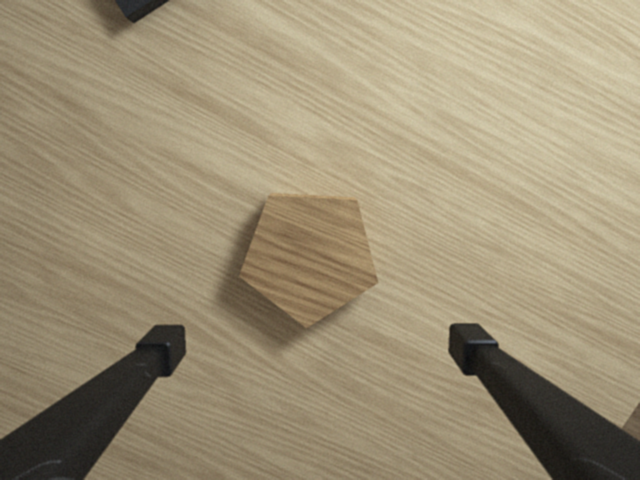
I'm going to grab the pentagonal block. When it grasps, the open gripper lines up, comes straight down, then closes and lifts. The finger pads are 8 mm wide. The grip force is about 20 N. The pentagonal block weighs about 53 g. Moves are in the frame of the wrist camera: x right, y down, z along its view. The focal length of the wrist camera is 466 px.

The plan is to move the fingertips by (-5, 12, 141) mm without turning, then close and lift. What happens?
It slips out as the fingers close.

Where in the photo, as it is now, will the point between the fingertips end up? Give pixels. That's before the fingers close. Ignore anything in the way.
(310, 310)

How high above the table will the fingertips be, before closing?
6 mm

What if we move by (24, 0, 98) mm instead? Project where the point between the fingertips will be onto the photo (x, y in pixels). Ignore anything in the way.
(364, 299)

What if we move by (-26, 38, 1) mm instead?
(237, 457)

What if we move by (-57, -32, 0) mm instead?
(136, 238)

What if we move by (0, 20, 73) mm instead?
(318, 348)
